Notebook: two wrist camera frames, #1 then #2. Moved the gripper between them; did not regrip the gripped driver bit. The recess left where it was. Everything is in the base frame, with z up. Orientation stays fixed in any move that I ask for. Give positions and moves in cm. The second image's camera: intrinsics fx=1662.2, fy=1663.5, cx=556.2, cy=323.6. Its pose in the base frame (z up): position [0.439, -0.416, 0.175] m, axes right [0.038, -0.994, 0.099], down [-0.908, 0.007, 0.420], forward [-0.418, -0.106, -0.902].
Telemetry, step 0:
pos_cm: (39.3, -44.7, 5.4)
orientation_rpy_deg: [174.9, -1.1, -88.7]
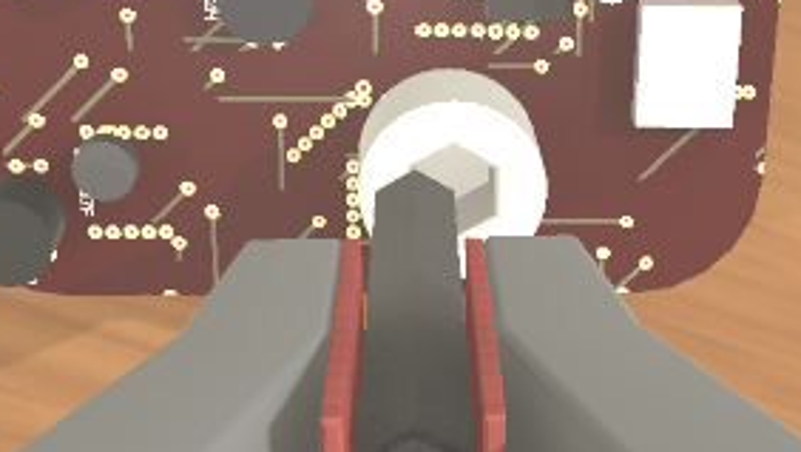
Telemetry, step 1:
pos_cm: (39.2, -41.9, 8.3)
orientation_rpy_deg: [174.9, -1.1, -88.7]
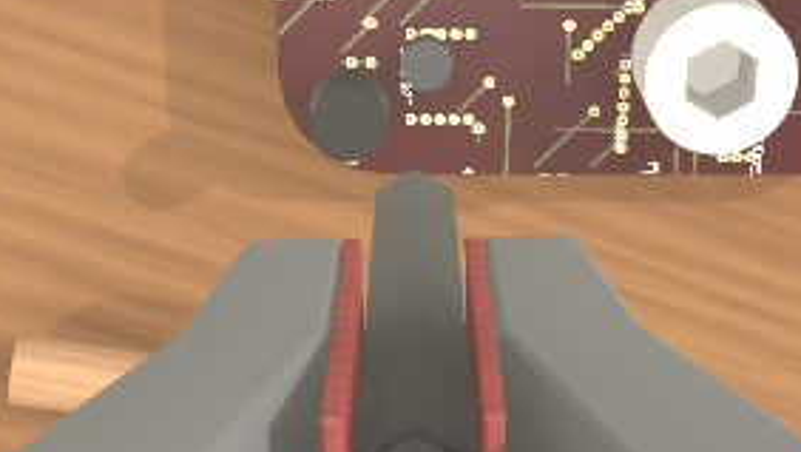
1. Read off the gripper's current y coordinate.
-41.9

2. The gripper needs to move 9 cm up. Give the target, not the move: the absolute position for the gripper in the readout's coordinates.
(39.2, -41.9, 17.3)
